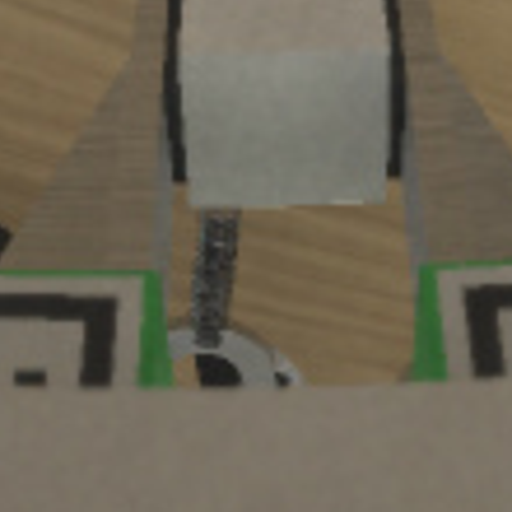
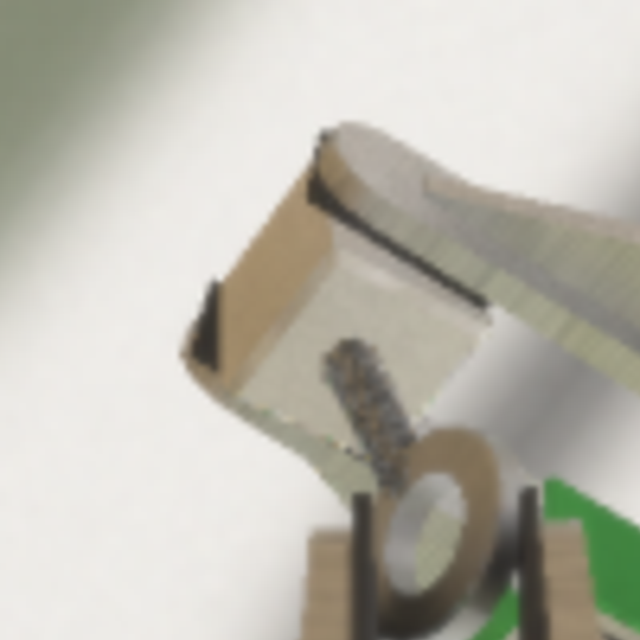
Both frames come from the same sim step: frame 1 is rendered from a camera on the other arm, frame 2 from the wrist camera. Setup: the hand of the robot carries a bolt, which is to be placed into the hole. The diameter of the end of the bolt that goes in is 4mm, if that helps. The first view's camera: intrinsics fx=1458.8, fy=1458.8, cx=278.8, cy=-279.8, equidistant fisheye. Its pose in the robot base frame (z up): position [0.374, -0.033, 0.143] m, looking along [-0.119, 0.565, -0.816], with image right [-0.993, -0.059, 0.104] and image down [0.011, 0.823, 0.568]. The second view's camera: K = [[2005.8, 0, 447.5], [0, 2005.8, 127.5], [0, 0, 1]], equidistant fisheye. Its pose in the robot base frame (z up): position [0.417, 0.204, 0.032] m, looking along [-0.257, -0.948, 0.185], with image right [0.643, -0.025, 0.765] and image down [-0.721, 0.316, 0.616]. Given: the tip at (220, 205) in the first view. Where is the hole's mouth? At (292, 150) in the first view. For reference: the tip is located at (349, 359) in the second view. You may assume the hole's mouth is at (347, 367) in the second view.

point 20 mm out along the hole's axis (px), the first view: (296, 314)
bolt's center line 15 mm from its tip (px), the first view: (207, 334)
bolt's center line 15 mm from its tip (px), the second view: (413, 487)
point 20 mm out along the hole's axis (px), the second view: (367, 537)
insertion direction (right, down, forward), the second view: [-0.11, -0.48, 0.87]
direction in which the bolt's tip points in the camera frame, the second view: [-0.31, -0.45, 0.83]
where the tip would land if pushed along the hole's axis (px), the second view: (340, 277)
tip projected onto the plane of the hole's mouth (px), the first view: (215, 116)

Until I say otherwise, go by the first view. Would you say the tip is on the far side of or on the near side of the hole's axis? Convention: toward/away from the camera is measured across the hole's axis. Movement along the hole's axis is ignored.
far side

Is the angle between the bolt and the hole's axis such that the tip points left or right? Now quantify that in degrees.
7.5° right

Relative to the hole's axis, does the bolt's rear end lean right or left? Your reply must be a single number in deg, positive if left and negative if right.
7.5

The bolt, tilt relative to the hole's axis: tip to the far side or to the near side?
far side

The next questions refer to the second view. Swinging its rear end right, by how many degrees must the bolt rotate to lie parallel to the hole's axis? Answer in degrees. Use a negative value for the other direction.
-11.9
